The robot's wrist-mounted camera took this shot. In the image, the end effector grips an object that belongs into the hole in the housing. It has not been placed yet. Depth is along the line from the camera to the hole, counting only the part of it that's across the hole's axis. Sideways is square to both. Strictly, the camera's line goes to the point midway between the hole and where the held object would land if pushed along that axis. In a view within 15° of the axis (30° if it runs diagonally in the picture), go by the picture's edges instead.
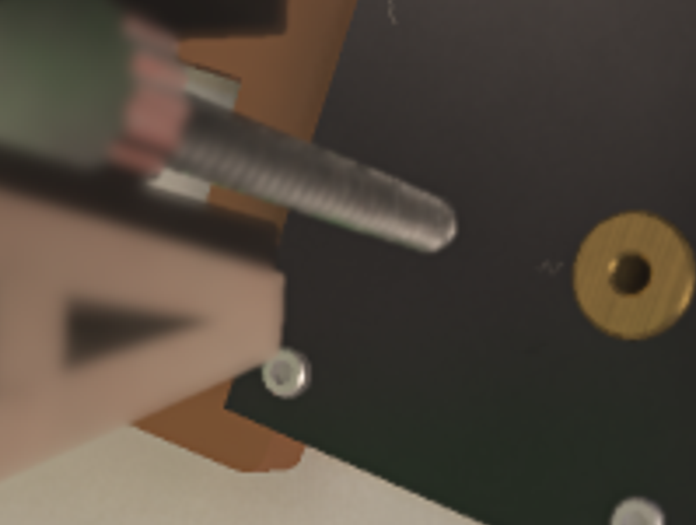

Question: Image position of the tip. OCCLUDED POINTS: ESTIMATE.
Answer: (432, 225)
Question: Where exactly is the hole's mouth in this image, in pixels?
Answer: (630, 274)
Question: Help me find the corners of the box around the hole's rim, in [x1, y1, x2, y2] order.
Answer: [611, 253, 649, 294]
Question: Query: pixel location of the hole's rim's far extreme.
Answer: (613, 267)
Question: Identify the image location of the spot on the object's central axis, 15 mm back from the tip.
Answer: (248, 156)
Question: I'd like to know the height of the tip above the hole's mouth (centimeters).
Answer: 3.15
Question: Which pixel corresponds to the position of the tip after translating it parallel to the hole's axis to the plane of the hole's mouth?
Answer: (625, 297)
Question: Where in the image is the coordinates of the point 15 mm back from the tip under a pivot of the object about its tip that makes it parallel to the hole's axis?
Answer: (248, 156)
